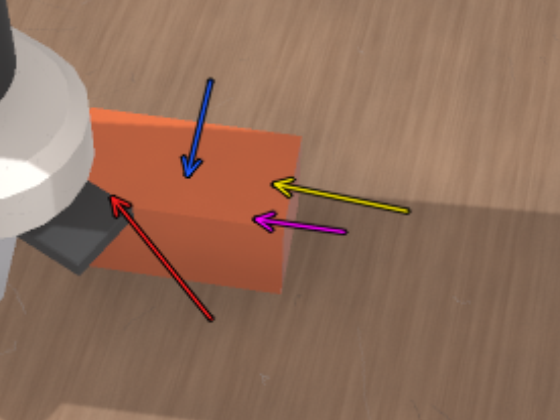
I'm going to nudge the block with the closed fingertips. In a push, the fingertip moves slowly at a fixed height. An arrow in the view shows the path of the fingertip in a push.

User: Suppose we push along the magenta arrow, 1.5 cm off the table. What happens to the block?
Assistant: It slides along with almost no turn.

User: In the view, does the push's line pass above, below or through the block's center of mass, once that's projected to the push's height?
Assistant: Through it

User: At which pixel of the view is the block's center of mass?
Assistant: [186, 201]

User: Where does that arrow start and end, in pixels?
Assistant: From [344, 232] to [256, 219]
